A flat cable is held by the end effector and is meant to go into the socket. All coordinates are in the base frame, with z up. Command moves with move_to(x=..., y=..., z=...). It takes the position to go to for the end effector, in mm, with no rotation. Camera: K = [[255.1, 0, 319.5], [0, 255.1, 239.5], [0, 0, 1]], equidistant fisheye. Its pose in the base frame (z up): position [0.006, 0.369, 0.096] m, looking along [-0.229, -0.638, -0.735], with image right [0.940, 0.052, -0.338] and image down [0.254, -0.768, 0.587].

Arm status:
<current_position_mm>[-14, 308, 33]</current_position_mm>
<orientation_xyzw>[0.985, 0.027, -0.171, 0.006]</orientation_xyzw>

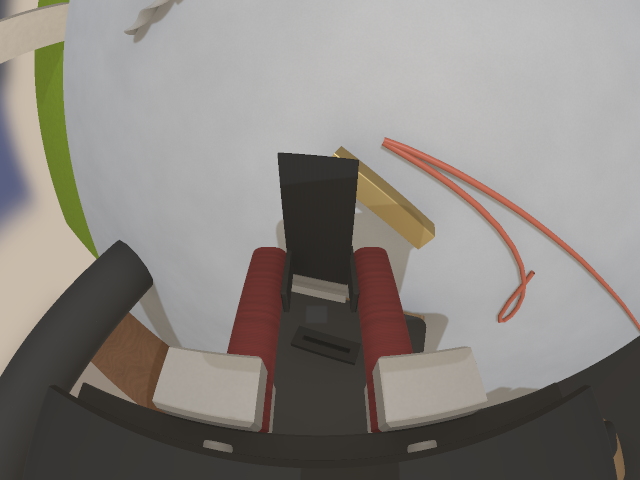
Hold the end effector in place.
move_to(x=-14, y=308, z=33)
